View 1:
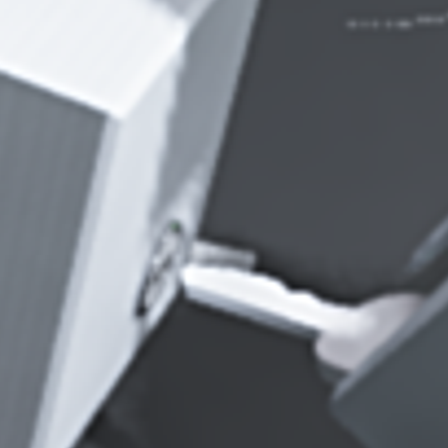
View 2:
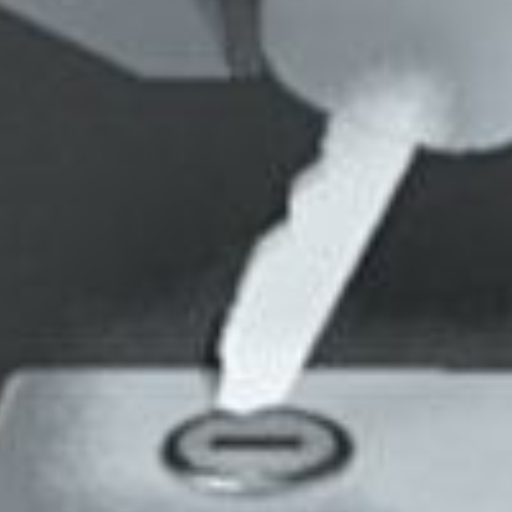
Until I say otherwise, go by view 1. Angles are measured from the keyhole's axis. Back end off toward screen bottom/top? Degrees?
Toward screen top, 3°
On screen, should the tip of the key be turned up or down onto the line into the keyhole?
up
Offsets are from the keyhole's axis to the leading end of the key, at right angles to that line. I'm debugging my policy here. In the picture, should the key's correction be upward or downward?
Downward
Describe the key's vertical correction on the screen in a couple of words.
Move it down
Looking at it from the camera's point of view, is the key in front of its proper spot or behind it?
behind
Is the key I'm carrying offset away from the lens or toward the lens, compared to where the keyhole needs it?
It's offset away from the lens.
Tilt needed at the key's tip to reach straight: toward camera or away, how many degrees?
Toward, 31°
